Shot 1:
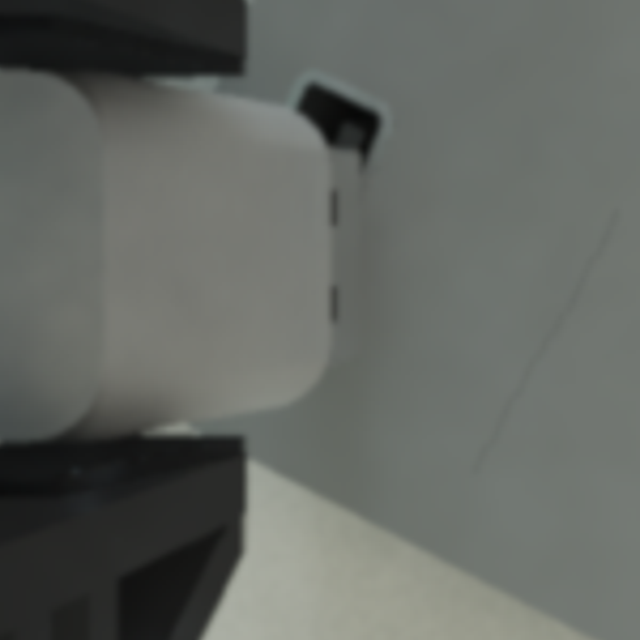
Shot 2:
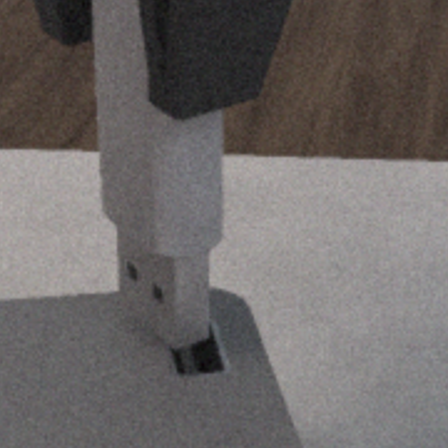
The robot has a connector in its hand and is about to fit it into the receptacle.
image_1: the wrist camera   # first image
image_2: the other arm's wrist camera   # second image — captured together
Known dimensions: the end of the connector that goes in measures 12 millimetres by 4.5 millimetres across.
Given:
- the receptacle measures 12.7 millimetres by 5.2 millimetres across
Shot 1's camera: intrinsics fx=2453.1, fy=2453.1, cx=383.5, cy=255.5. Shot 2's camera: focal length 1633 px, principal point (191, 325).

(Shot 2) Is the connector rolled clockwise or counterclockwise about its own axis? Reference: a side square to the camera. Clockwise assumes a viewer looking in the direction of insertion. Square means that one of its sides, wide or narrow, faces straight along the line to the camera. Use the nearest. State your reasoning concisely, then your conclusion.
Across its tip, its midline runs from (146, 326) to (180, 314)
Square to the camera, that would run from (143, 321) to (183, 320)
So it's rolled about 31° counterclockwise
Answer: counterclockwise
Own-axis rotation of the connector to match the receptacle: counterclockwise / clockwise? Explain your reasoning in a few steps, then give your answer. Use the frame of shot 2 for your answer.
Across its tip, its midline runs from (146, 326) to (180, 314)
Matched to the receptacle, that would run from (143, 322) to (183, 319)
So it's rolled about 25° counterclockwise
Answer: clockwise
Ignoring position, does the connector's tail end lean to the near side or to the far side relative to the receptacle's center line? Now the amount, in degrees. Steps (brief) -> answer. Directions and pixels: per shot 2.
If it were straight, the connector would be seen about 64° from end-on
It's seen about 57° from end-on
Its tail end leans 64 - 57 = 7° to the near side, so its tip points to the far side
Answer: near side, 7°
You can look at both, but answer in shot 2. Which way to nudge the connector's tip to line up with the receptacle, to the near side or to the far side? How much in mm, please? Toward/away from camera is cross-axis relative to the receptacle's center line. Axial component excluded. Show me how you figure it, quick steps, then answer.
Shot 2: tip at (163, 320), receptacle at (194, 347)
Shot 1: tip at (323, 256), receptacle at (306, 196)
Let g be the gap along the axis, d the offset away from shot 2's camera, and s the offset to the right in shot 2
s ≈ -3.3 mm
In shot 2 it looks 3.0 mm out along the axis: 0.89 g + 0.46 d = 3.0
In shot 1 it looks 3.6 mm across the axis (down is positive): 0.73 d - 0.68 s = 3.6
Solving: g = 2.4 mm, d = 1.9 mm
Answer: near side, 1.9 mm
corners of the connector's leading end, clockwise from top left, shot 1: (286, 151), (361, 150), (361, 361), (286, 360)
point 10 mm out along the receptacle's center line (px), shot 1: (242, 209)
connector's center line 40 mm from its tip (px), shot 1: (41, 256)
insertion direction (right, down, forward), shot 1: [0.32, -0.10, 0.94]
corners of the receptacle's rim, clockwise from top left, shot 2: (164, 323), (209, 320), (226, 372), (177, 376)
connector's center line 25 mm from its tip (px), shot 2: (158, 115)
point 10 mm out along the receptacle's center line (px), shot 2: (192, 264)
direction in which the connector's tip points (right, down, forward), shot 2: [0.01, 0.84, 0.54]
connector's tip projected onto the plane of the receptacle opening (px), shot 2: (164, 340)
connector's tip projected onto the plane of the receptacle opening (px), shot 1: (338, 251)
